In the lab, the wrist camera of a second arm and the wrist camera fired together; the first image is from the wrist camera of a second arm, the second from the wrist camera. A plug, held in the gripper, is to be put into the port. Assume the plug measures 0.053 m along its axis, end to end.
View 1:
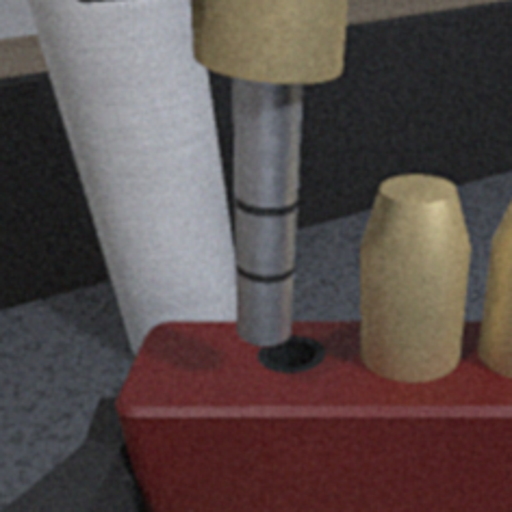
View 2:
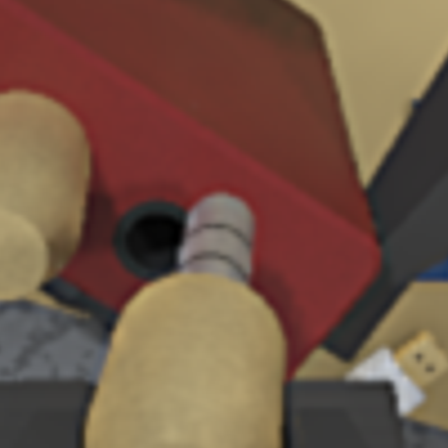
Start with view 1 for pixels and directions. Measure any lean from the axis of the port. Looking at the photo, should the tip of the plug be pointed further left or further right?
It should be pointed further right.
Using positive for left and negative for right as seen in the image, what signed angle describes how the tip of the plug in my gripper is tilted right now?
6°
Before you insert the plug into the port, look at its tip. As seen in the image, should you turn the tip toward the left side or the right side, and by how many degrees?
The right side, 6 degrees
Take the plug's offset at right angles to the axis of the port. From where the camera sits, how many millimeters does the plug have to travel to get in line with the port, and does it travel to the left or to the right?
3 mm, to the right
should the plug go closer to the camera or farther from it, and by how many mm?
farther from the camera, 8 mm
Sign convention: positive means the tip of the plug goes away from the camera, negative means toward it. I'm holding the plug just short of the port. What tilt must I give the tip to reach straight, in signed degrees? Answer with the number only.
-2
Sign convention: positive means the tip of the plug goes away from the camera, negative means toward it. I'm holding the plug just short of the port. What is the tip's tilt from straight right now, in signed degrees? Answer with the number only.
2
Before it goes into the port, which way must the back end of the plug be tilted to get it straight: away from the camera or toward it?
The back end must be tilted 2° away from the camera.
